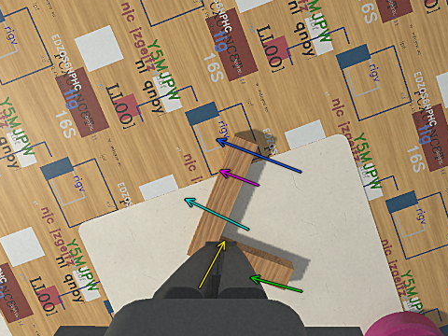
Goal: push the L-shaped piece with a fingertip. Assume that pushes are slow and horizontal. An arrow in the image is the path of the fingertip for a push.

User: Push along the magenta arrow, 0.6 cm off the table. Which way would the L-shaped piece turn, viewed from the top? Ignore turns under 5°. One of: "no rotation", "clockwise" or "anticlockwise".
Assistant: anticlockwise
